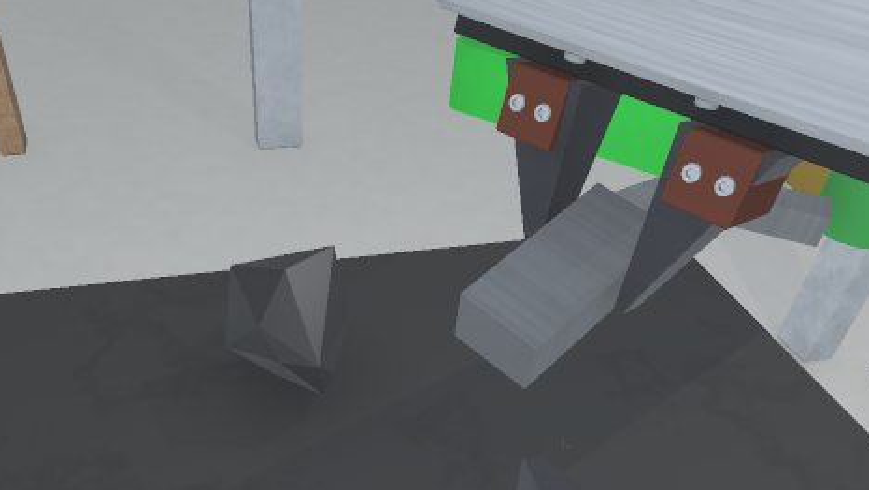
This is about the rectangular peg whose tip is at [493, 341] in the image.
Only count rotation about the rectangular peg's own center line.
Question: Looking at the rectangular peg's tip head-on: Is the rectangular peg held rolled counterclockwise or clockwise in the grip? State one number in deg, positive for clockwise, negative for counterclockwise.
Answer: 9
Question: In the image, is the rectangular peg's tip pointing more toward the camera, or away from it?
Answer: toward
